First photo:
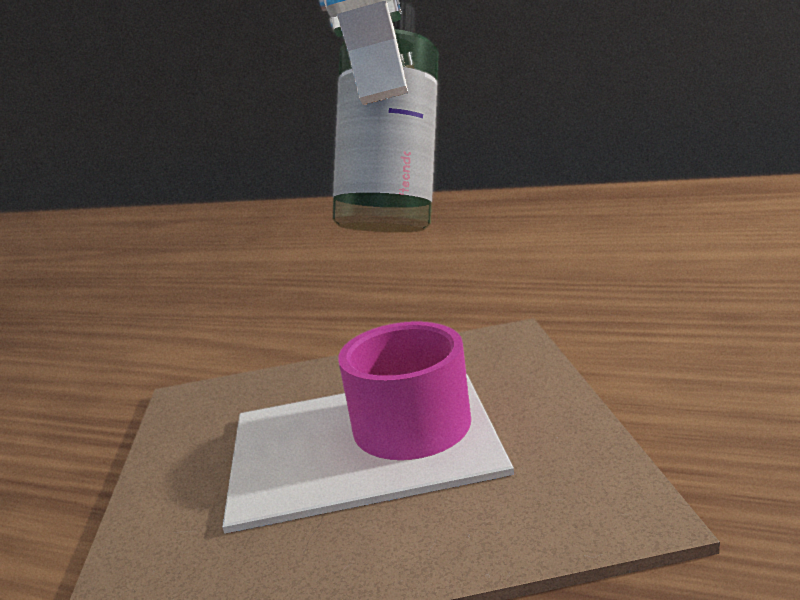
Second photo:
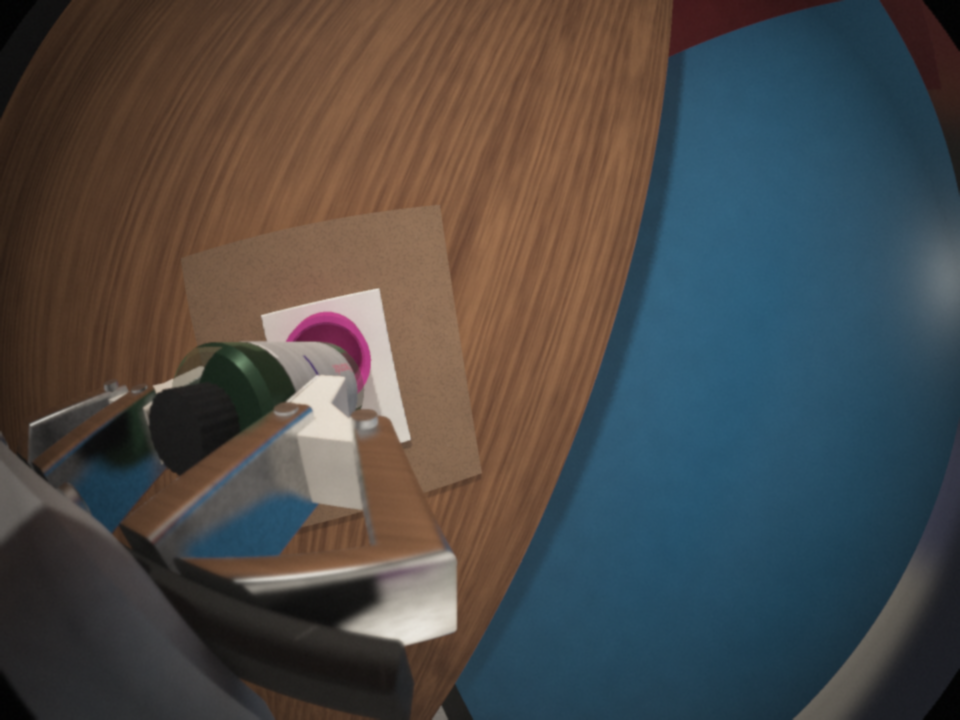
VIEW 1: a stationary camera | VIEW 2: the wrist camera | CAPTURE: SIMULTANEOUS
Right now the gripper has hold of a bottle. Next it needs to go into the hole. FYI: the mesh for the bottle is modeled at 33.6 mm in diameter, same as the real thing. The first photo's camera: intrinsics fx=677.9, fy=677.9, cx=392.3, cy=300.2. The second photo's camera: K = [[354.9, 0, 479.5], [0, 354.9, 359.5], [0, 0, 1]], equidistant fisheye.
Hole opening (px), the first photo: [400, 348]
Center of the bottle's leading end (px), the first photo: [381, 227]
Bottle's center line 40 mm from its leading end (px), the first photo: [386, 110]
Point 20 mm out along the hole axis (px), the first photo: [392, 298]
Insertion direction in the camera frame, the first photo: [0.14, 0.91, 0.38]
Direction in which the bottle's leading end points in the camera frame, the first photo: [-0.05, 1.00, 0.00]
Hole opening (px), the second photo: [326, 362]
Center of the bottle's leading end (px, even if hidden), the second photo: [323, 387]
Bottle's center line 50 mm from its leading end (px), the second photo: [242, 412]
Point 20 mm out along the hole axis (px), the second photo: [325, 371]
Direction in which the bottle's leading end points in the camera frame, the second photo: [-0.01, -0.04, 1.00]
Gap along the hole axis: 46.3 mm
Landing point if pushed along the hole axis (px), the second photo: [325, 362]
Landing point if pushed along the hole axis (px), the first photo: [399, 348]
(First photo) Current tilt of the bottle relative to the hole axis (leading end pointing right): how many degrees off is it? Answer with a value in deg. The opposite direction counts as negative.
-11
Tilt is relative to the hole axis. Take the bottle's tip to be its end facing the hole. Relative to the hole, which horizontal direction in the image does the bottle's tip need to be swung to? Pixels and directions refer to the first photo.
Right
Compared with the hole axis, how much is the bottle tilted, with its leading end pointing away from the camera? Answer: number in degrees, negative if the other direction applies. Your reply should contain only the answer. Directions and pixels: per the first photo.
-22
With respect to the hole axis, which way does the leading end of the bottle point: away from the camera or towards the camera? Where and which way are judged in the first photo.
Towards
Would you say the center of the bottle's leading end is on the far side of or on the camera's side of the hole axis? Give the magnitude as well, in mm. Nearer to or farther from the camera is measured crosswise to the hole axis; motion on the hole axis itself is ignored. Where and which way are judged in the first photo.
Far side, 0.4 mm
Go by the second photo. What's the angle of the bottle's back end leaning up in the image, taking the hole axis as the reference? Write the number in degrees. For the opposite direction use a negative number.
10
